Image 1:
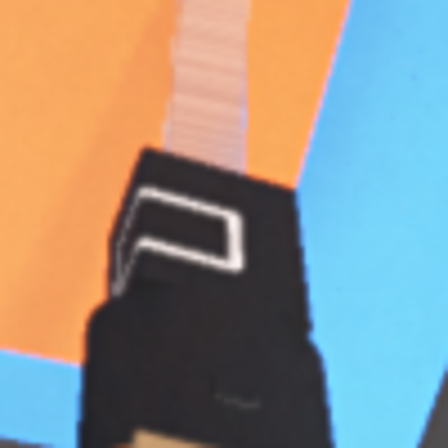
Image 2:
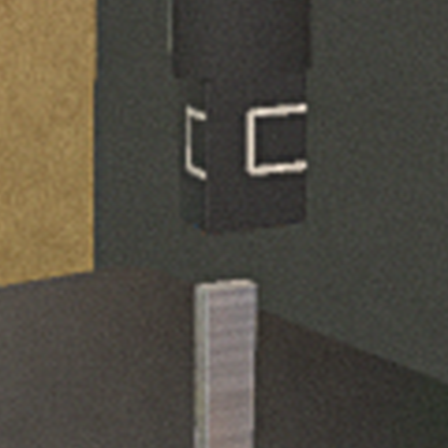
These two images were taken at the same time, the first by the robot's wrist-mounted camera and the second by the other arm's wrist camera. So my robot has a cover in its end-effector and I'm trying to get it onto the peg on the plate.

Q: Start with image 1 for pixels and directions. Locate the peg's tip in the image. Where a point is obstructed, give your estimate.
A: [200, 190]
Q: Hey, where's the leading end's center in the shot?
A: [202, 213]
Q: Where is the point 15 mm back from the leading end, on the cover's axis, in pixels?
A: [205, 313]
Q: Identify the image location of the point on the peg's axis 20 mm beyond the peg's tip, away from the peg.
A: [192, 313]
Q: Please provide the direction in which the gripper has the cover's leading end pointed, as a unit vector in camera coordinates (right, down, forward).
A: [-0.04, -0.53, 0.85]
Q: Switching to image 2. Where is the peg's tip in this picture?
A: [226, 285]
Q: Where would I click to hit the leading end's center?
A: [242, 220]
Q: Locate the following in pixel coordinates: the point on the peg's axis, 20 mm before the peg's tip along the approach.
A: [230, 140]
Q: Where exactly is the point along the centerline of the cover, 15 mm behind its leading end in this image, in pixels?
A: [241, 109]
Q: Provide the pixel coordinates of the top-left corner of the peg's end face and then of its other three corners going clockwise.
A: [195, 285], [245, 279], [258, 285], [207, 291]
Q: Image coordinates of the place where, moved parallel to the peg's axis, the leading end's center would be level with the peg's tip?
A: [240, 290]
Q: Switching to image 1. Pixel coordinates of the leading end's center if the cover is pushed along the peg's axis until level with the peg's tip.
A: [205, 158]
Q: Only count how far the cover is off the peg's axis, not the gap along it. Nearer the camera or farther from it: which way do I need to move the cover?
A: Farther from it.
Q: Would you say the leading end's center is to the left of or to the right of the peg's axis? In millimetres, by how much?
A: 0.3 mm right
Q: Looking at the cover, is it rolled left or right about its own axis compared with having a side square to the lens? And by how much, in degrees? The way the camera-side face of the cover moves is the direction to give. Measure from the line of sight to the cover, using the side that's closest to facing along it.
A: 20° right
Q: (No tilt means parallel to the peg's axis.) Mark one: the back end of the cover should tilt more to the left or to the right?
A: left
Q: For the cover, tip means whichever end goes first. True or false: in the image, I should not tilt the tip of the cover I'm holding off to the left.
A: True
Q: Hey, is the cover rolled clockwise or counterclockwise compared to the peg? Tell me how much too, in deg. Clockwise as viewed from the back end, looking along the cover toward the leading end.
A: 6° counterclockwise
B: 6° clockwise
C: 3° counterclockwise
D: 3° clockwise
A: B
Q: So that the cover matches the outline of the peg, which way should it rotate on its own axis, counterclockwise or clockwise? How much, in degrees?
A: 6° counterclockwise
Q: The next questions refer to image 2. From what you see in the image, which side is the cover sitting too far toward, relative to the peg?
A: The right
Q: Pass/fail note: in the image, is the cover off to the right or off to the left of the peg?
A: Off to the right
